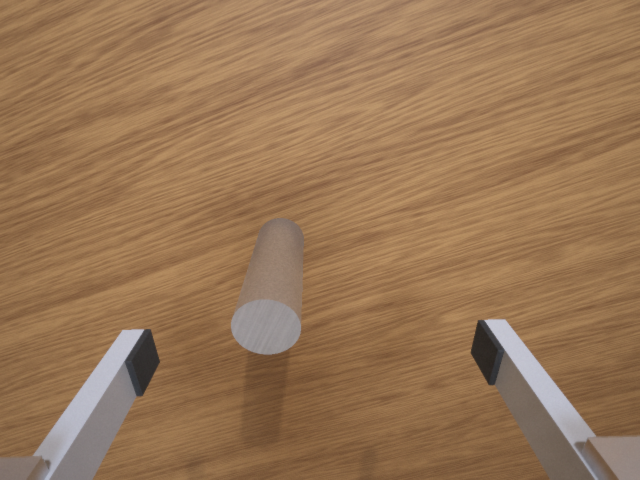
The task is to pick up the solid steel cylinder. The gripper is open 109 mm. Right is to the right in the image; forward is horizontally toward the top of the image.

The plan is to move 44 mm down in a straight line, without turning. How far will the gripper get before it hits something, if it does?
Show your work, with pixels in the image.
Path of the gripper's tip: (316, 340) to (314, 274)
Height above the table: 89 mm to 45 mm
Nothing is in the way.
Answer: All the way
